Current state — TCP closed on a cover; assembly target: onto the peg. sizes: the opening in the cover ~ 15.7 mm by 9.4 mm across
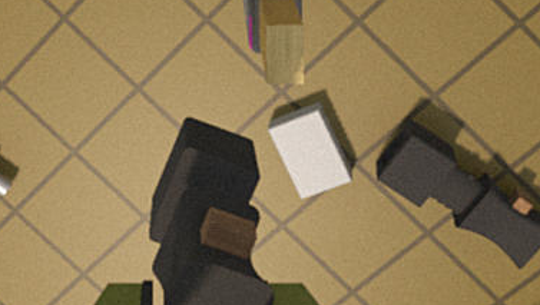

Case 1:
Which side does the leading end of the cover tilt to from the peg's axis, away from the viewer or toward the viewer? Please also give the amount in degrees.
Away, 1°
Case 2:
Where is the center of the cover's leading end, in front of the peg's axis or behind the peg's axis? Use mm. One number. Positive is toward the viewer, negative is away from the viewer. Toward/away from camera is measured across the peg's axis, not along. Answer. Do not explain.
-27
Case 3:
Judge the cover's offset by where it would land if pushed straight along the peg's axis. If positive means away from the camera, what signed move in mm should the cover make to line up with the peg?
-27 mm
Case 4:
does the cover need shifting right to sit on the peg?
yes
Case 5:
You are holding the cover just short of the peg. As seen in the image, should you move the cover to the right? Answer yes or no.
Yes
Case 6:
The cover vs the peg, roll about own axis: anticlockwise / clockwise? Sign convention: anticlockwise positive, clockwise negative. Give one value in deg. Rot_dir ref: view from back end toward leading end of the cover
-23
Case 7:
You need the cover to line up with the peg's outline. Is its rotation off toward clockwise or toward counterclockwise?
It's off toward clockwise.
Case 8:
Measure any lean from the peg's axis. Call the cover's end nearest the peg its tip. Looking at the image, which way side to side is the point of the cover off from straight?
Left
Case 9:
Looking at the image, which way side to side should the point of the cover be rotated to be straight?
Right
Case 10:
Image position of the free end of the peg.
[285, 54]
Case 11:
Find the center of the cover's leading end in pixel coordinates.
[202, 170]
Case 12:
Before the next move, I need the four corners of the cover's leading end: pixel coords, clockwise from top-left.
[185, 114], [255, 140], [218, 224], [150, 200]
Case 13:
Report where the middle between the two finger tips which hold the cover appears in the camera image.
[205, 301]
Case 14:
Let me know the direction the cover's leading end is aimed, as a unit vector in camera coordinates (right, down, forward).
[0.00, -0.27, 0.96]
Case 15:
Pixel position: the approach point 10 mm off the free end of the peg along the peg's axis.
[288, 66]
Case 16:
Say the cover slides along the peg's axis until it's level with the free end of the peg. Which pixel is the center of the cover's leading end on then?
[202, 160]
